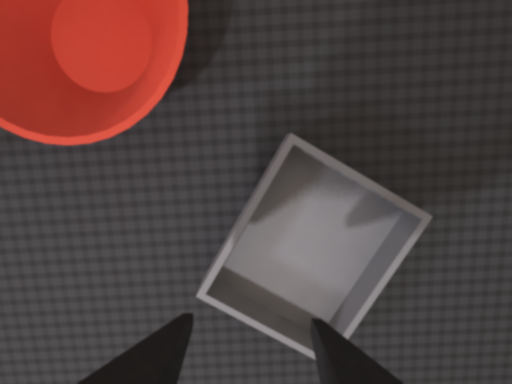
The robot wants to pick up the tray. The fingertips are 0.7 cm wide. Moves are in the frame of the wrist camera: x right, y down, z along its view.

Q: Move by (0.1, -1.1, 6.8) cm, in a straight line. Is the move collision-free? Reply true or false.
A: false

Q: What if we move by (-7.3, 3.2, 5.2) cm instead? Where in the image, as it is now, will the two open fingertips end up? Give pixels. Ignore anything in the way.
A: (89, 336) and (171, 339)

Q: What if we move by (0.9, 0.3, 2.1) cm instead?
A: (221, 307) and (321, 311)
